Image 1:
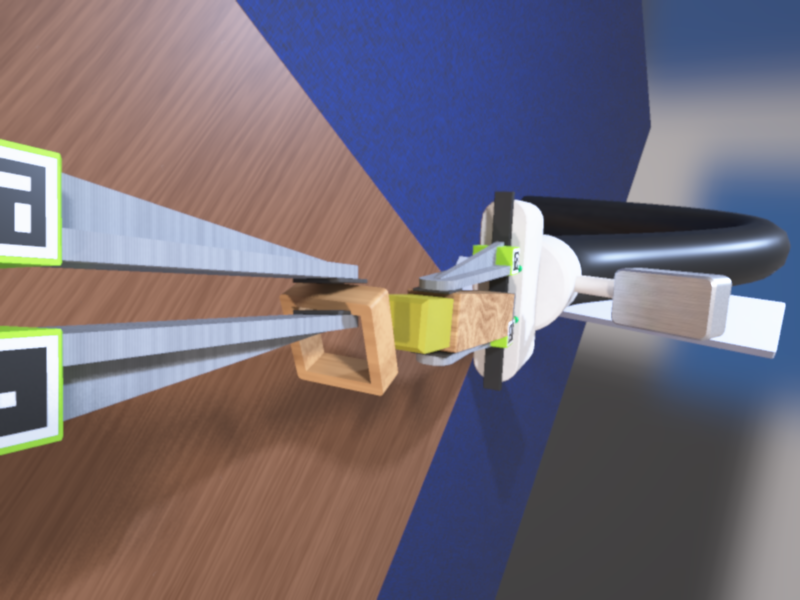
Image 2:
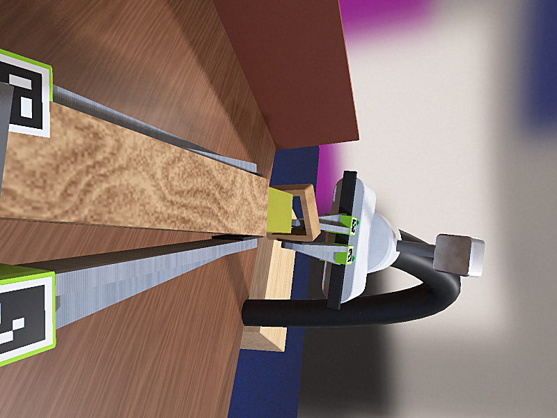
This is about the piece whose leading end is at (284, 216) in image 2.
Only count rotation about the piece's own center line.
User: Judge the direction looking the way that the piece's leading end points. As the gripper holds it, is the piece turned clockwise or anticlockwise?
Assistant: clockwise
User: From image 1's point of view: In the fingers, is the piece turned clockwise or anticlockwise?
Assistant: clockwise
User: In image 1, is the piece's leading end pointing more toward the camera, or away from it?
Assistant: away
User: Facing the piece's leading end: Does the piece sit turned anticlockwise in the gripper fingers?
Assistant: yes
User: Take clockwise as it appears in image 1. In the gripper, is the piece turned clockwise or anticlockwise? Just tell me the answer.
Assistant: clockwise
